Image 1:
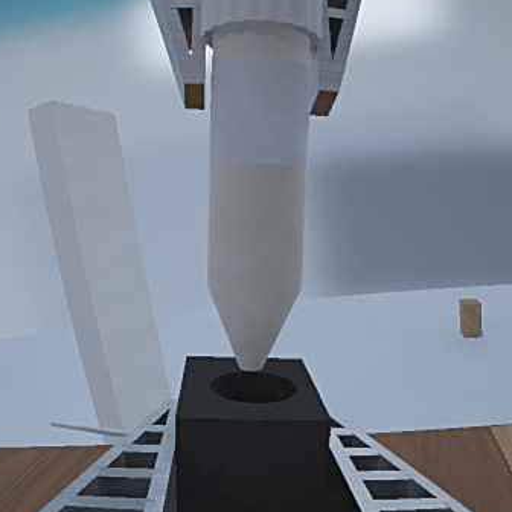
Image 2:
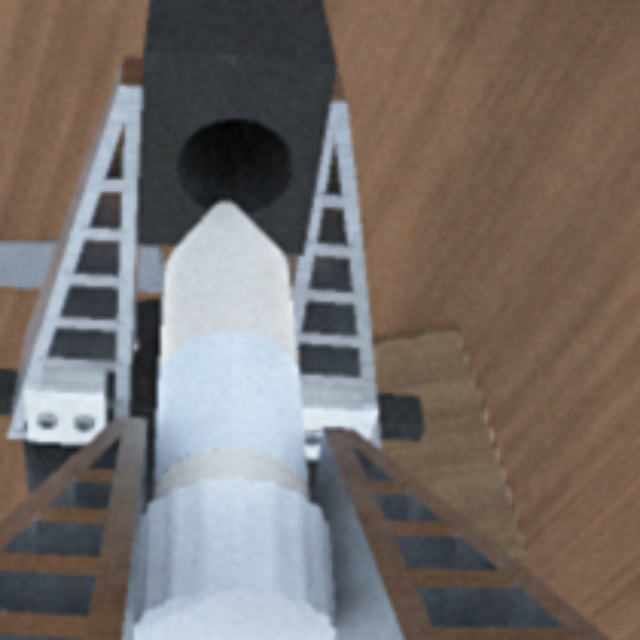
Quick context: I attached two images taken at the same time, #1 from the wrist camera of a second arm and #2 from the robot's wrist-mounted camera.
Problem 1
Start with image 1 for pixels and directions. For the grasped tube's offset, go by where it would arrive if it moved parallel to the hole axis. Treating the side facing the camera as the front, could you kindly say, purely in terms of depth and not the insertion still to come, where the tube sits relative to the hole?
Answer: In front of it

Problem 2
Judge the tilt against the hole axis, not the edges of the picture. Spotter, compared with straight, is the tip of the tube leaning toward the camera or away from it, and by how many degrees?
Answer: Toward the camera, 2°

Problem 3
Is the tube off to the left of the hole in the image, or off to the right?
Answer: It's off to the left.

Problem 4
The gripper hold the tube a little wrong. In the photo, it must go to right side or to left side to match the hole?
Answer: Right side
